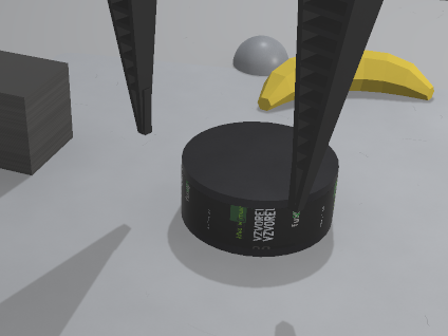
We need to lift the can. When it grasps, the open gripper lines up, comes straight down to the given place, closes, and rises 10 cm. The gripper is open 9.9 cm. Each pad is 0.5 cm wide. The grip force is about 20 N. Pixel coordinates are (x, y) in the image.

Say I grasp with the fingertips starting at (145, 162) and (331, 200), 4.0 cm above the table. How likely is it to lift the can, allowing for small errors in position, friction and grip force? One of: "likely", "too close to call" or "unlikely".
unlikely
